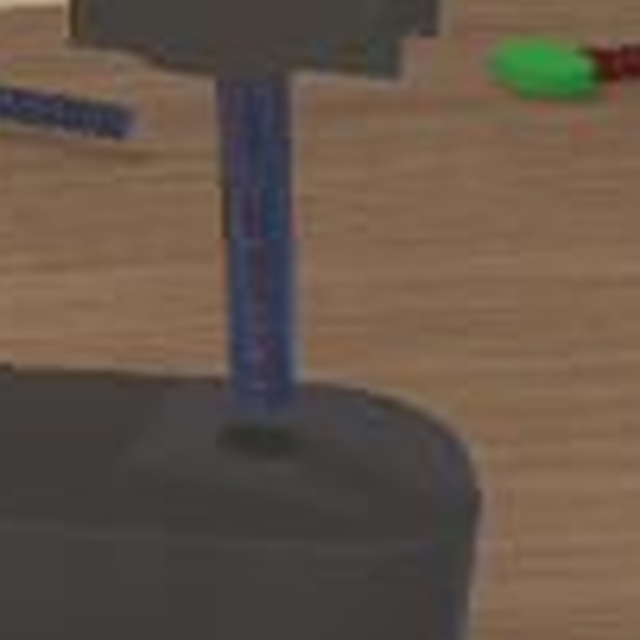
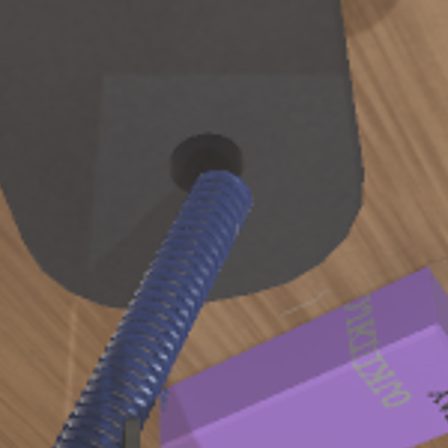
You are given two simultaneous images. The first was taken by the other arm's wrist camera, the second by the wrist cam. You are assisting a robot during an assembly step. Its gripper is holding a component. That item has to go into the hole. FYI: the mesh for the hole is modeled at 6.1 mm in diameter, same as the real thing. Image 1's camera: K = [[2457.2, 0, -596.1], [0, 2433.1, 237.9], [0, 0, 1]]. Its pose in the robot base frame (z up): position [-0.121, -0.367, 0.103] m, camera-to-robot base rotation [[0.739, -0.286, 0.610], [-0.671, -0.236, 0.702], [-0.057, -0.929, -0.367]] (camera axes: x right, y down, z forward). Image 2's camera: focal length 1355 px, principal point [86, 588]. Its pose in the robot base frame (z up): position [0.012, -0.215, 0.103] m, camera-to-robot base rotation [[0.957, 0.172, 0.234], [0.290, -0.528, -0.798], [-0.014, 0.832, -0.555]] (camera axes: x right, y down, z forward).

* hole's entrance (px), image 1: [259, 440]
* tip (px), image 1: [263, 391]
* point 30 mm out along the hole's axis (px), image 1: [288, 76]
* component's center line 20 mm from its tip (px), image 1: [256, 198]
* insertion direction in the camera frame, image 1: [0.06, 0.93, 0.37]
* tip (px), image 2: [223, 194]
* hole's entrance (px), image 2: [206, 165]
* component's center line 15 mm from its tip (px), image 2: [157, 322]
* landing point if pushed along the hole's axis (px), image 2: [221, 163]
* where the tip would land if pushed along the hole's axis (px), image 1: [259, 433]
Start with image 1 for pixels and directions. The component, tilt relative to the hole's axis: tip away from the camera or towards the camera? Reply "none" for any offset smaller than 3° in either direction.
away
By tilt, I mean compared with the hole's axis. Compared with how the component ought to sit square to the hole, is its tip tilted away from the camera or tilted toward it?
Away from the camera
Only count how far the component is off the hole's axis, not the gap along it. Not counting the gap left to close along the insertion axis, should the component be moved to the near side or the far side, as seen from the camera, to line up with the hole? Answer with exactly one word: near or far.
near
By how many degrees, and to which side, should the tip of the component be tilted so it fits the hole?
4° to the left
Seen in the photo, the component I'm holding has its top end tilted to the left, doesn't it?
Yes
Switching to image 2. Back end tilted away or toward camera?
toward
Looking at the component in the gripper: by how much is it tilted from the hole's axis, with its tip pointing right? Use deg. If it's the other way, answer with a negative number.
21
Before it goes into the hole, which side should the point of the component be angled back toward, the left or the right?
It should be angled back toward the left.
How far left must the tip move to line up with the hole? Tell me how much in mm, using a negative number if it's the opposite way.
1
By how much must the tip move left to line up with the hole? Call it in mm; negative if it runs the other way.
1
